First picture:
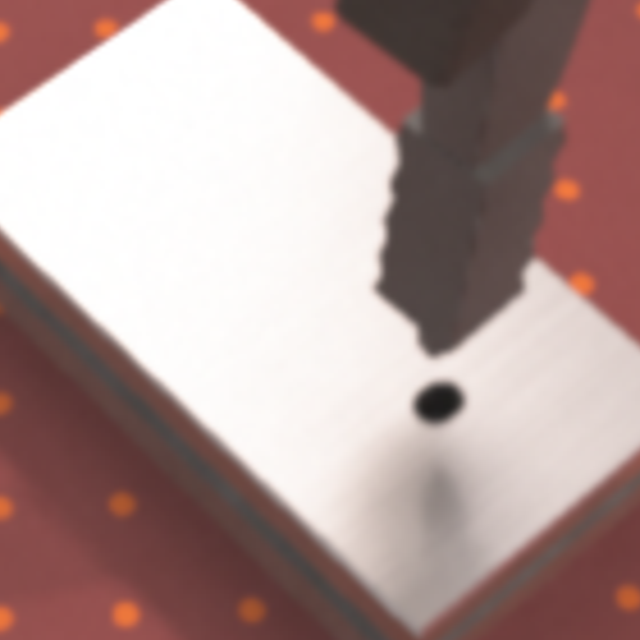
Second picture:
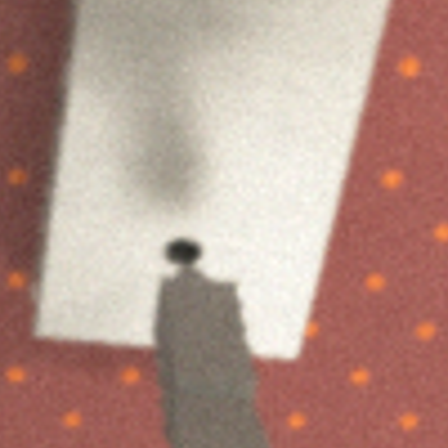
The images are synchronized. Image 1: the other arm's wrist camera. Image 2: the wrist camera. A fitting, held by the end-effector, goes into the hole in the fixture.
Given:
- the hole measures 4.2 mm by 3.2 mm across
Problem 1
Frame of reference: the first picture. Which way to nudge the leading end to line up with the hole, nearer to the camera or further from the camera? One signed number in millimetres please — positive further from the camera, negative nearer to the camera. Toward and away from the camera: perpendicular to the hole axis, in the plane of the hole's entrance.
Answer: -0.7
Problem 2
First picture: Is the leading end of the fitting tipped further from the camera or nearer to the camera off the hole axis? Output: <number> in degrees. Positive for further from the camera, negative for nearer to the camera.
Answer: -0.2
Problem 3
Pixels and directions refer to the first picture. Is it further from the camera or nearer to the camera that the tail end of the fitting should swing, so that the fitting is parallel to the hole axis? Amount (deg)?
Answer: Nearer, 0.2°
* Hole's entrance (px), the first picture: [438, 402]
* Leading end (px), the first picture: [435, 351]
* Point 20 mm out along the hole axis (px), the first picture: [480, 235]
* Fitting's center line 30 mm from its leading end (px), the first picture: [497, 55]
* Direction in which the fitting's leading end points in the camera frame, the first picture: [0.03, 0.41, 0.91]
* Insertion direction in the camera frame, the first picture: [0.01, 0.40, 0.92]
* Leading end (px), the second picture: [188, 269]
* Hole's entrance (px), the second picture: [183, 252]
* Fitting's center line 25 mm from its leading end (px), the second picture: [211, 419]
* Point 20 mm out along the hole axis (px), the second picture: [200, 365]
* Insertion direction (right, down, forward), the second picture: [-0.01, -0.56, 0.83]
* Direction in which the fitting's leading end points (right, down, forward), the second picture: [-0.01, -0.55, 0.84]
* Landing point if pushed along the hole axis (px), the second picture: [184, 241]
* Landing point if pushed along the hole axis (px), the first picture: [425, 391]
